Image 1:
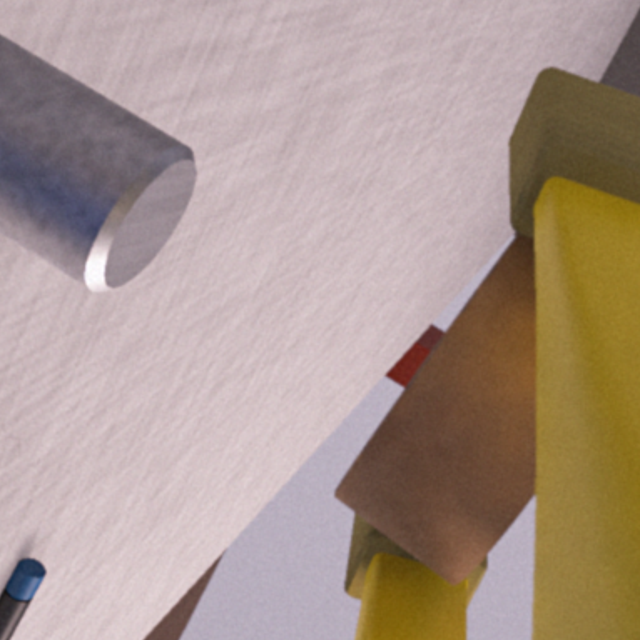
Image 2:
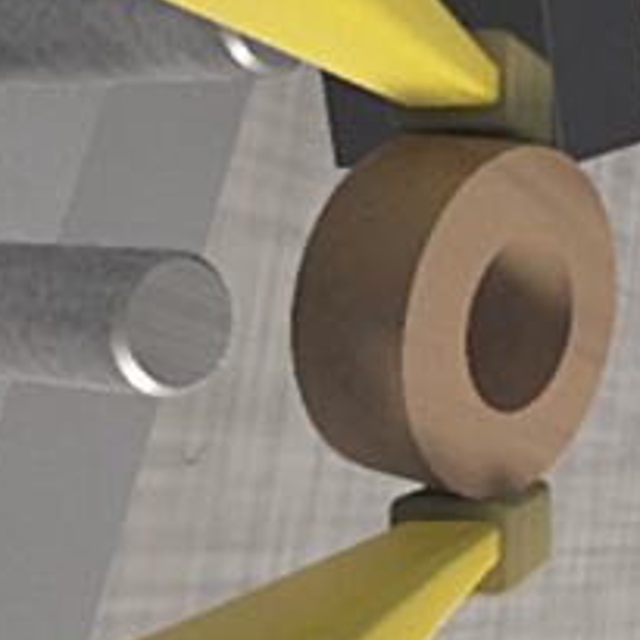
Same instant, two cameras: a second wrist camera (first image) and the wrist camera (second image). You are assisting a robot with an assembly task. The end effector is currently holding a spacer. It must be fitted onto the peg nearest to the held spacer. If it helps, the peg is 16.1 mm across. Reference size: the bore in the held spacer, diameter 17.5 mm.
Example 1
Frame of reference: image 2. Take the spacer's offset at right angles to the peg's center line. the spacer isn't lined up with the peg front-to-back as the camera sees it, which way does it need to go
forward, toward the camera
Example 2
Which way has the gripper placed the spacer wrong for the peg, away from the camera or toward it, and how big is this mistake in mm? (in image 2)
Away from the camera, 3 mm.
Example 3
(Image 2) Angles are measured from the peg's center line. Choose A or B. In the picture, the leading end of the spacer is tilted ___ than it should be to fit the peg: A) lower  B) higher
B
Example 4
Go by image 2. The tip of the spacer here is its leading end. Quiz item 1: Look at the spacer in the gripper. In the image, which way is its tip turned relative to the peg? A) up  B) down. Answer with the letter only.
A
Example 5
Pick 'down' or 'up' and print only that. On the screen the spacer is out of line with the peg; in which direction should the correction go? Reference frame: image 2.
down
